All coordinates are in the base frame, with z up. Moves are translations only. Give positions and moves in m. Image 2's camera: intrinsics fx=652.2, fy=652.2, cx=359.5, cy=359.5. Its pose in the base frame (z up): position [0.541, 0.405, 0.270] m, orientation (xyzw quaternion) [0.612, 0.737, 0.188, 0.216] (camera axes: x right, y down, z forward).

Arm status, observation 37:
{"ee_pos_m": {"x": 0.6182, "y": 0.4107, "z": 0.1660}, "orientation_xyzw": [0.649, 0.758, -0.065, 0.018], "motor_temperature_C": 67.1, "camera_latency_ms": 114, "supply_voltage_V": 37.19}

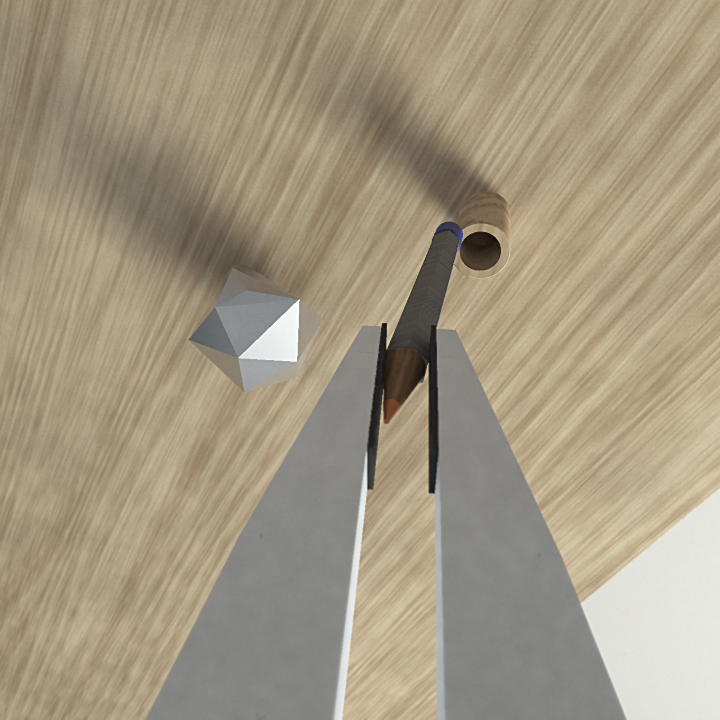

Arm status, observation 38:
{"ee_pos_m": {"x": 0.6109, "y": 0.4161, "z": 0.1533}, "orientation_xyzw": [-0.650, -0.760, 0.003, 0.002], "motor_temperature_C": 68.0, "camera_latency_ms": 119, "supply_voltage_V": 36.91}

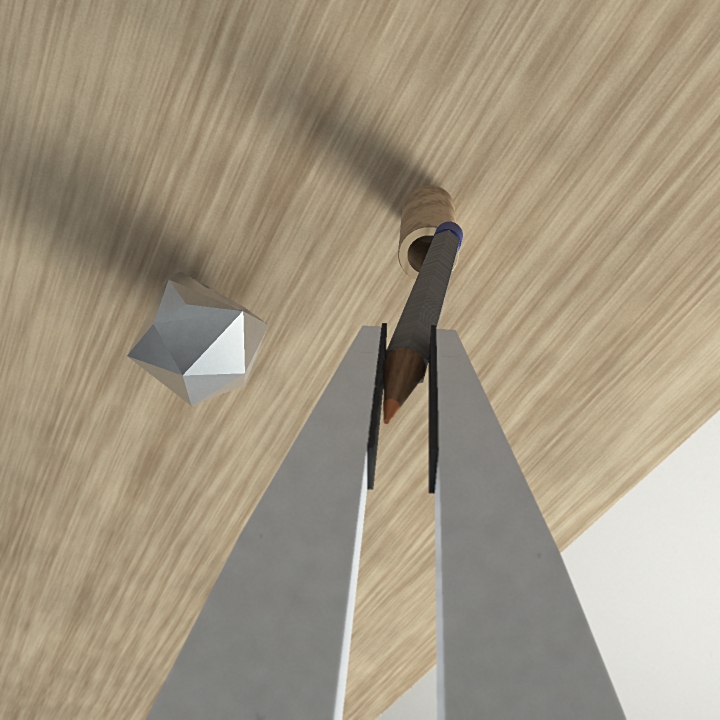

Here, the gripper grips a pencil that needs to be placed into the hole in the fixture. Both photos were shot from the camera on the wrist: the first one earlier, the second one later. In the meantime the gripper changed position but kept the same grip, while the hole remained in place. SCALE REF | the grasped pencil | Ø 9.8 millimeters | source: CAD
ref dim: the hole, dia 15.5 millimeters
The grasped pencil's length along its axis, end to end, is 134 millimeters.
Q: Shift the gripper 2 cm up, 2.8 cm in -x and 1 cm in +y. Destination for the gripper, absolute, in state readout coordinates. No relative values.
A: {"x": 0.5829, "y": 0.4261, "z": 0.1733}
